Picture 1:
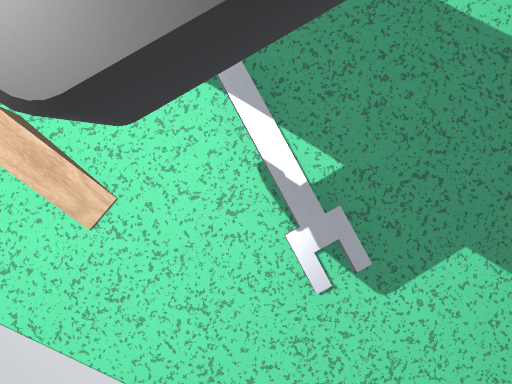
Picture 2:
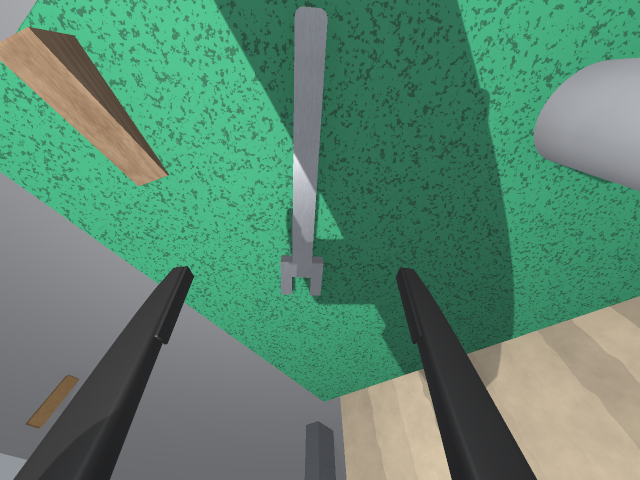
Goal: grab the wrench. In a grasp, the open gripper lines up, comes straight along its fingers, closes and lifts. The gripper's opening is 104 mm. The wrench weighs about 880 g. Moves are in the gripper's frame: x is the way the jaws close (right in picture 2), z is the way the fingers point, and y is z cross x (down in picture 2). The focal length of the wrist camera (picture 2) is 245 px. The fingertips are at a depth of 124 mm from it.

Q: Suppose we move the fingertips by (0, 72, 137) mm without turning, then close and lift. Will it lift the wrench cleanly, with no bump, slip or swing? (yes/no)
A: yes
